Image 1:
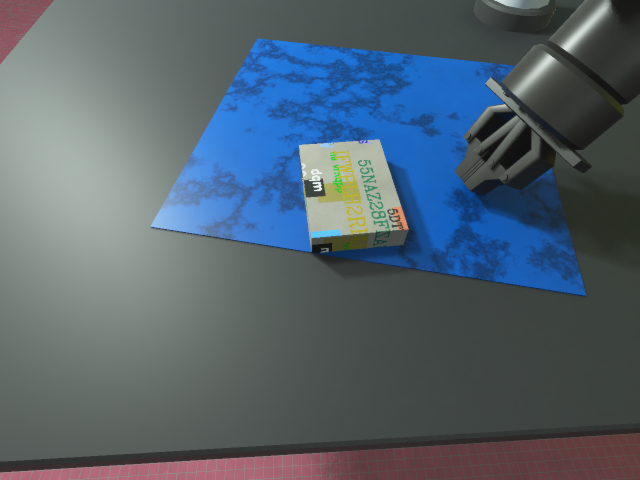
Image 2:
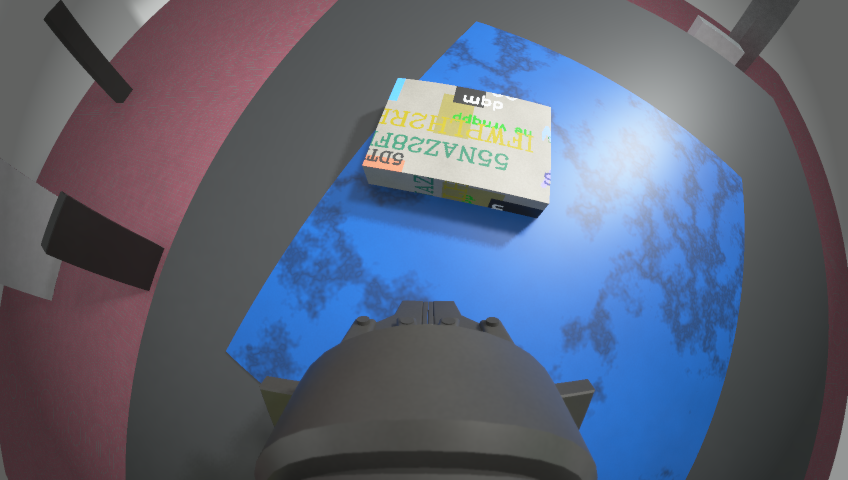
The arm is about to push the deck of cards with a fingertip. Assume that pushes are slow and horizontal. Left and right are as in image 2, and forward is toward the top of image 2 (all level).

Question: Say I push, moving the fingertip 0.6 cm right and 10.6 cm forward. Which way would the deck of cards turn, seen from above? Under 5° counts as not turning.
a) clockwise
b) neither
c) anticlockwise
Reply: a

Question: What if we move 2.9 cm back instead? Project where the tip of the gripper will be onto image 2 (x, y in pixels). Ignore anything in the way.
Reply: (427, 389)
